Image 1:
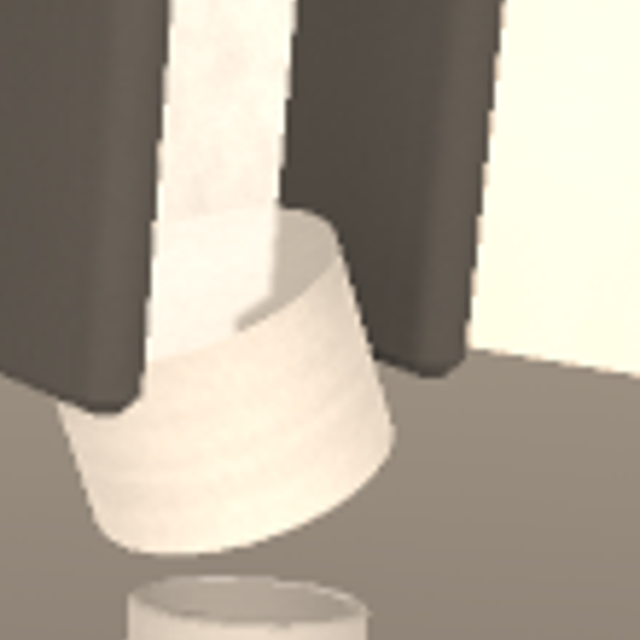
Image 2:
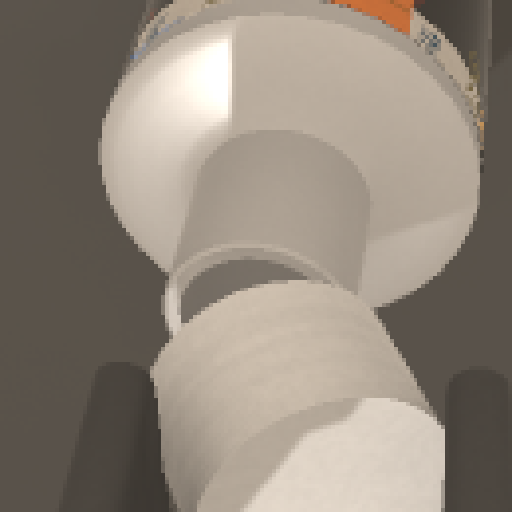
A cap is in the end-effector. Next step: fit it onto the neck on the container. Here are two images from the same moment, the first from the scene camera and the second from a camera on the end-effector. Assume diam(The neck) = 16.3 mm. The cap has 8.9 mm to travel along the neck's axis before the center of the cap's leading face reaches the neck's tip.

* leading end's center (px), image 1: [244, 475]
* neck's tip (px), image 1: [248, 599]
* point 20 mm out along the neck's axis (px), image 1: [267, 303]
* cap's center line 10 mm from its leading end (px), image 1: [202, 343]
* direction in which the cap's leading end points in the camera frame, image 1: [0.30, 0.78, 0.54]
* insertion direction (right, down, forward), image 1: [-0.05, 0.95, 0.31]
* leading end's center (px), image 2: [266, 382]
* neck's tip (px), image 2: [257, 319]
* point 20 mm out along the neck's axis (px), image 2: [221, 496]
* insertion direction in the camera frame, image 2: [0.07, -0.71, 0.70]
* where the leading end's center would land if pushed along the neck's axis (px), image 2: [281, 308]
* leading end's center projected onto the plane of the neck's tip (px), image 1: [236, 606]
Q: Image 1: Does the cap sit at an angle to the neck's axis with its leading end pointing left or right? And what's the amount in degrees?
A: 19.2 degrees right
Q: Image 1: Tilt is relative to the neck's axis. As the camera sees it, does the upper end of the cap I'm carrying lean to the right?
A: No
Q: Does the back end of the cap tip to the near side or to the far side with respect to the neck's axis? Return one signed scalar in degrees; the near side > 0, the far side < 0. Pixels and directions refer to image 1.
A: 18.0
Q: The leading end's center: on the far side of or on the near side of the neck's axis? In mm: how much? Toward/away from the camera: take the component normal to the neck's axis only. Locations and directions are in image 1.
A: 2.4 mm to the near side
